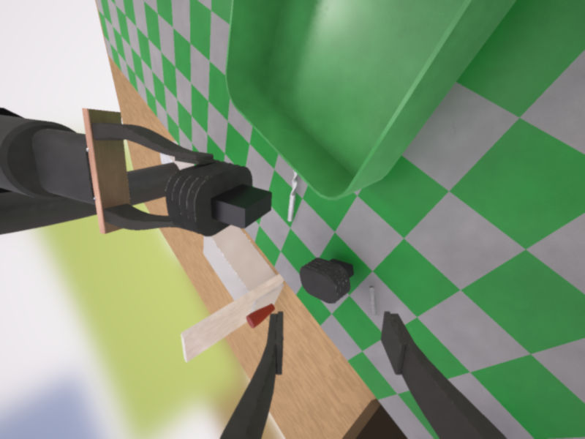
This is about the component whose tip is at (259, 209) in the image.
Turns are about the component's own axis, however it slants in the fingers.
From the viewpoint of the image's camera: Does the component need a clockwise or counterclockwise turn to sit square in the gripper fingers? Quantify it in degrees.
clockwise, 8°
